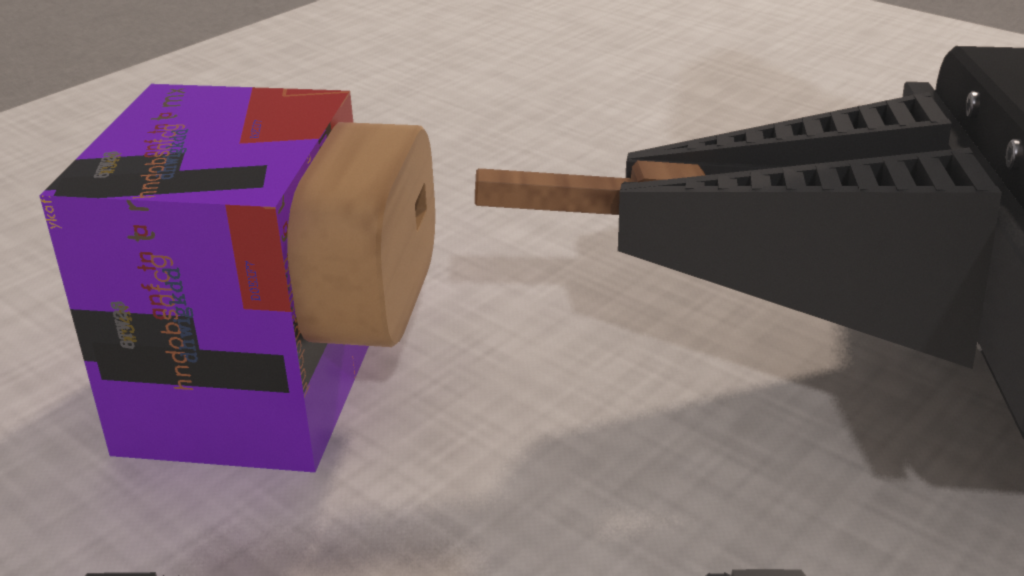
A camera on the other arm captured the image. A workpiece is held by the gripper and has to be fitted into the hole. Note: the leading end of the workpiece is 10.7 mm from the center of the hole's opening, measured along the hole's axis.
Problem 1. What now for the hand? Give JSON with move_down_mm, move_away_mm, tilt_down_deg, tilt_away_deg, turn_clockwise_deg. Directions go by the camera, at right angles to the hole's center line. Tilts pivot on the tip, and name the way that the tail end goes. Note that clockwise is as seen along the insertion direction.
{"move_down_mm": 4.4, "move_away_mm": 1.9, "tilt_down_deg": -1, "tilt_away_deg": -11, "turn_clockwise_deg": -10}
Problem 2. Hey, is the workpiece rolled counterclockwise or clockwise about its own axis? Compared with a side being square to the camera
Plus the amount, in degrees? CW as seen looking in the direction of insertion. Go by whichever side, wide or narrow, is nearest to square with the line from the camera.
Counterclockwise, 18°
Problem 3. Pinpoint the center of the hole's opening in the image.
(421, 207)
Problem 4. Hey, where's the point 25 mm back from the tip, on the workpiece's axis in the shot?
(606, 195)
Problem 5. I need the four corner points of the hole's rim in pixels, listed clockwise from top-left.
(424, 182), (426, 209), (417, 232), (414, 204)
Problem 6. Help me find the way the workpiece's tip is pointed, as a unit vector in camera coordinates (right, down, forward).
[-1.00, -0.06, -0.05]
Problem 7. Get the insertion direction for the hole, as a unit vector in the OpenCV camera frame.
[-0.99, -0.06, 0.14]
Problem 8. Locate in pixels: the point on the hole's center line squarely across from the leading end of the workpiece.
(475, 209)
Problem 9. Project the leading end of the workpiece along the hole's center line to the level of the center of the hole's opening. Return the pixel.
(419, 184)
